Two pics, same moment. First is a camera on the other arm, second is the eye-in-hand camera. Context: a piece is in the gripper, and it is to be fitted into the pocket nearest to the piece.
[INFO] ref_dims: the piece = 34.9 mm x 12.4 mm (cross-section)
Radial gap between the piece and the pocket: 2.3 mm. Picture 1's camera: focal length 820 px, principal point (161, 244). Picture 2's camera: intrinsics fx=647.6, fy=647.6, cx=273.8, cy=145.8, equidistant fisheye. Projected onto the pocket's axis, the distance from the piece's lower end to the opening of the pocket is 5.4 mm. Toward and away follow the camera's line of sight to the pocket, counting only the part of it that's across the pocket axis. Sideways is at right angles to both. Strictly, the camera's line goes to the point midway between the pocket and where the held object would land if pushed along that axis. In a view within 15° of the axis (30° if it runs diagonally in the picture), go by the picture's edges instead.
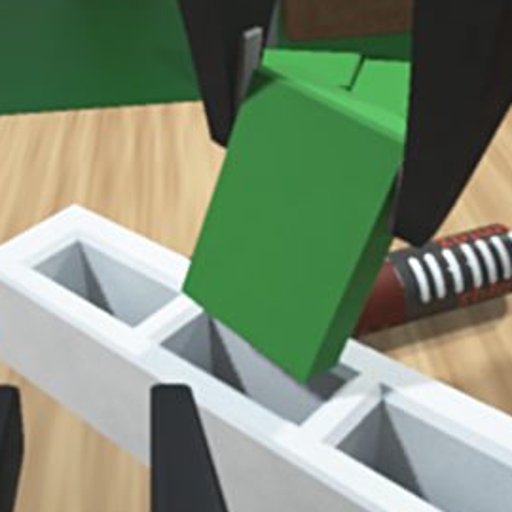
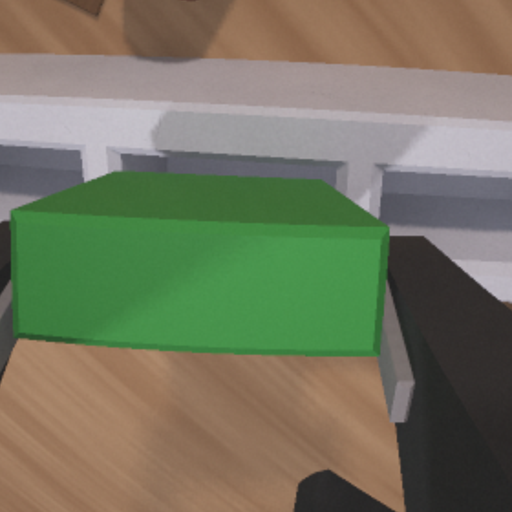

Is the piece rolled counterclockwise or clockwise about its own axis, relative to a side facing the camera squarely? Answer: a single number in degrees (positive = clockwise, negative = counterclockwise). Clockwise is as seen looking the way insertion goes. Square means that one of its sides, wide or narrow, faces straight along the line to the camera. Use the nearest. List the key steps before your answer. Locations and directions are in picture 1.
Across its leading end, its midline runs from (200, 290) to (315, 375)
Square to the camera, that would run from (183, 302) to (327, 360)
So it's rolled about 27° clockwise
Final answer: 27

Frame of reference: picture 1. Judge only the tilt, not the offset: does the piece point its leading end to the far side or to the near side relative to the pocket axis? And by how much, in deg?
near side, 8°

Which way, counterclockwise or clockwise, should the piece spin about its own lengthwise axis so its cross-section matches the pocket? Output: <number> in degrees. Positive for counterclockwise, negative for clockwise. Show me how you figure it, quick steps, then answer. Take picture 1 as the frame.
Across its leading end, its midline runs from (200, 290) to (315, 375)
Matched to the pocket, that would run from (199, 291) to (315, 375)
So it's rolled about 1° clockwise
Final answer: 1

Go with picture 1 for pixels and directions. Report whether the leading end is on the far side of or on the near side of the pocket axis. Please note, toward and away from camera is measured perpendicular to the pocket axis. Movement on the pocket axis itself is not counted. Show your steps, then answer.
Picture 1: leading end at (254, 331), pocket at (249, 355)
Picture 2: leading end at (217, 211), pocket at (223, 208)
Let g be the gap along the axis, d the offset away from picture 1's camera, and s the offset to the right in picture 1
s ≈ 1.4 mm
In picture 1 it looks 5.1 mm out along the axis: 0.74 g + 0.67 d = 5.1
In picture 2 it looks -0.8 mm across the axis (right is positive): -0.9 d + 0.45 s = -0.8
Solving: g = 5.5 mm, d = 1.6 mm
Final answer: far side

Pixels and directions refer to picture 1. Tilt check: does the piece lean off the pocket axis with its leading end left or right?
left
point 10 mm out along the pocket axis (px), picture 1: (247, 319)
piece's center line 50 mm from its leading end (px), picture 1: (338, 115)
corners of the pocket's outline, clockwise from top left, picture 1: (157, 337), (207, 300), (348, 374), (299, 420)
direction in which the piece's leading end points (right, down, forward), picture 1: [-0.26, 0.85, 0.45]
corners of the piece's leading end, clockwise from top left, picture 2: (122, 176), (314, 184), (311, 244), (121, 236)
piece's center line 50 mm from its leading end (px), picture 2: (196, 281)
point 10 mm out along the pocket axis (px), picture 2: (211, 234)
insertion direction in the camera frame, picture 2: [0.13, -0.35, 0.93]
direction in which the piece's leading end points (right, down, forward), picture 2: [-0.05, -0.03, 1.00]
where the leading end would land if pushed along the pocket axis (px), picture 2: (223, 197)
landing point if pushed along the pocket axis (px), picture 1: (255, 349)
